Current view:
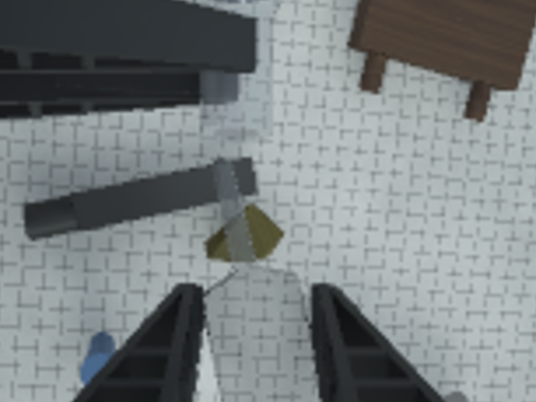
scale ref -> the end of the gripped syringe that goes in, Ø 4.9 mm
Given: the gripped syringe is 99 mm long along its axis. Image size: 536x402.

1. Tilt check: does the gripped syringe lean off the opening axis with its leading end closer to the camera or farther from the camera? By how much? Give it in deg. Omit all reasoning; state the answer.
Farther, 1°
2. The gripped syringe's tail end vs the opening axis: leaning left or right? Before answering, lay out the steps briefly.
Leading end at (220, 161)
30 mm back along its center line: (254, 310)
If it were straight, that would be at (219, 314)
The difference has a component of 35.2 px right
At about 5.24 px/mm, that's 35.2 / 5.24 = 6.7 mm
Its tail end leans asin(6.7 / 30) = 13° that way, so its leading end points left
Answer: Right
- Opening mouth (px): (236, 133)
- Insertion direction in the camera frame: [0.00, -0.98, 0.21]
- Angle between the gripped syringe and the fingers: 62°
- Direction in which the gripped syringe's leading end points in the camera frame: [-0.22, -0.95, 0.20]
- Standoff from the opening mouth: 3.9 mm
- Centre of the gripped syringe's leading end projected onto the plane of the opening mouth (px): (221, 142)
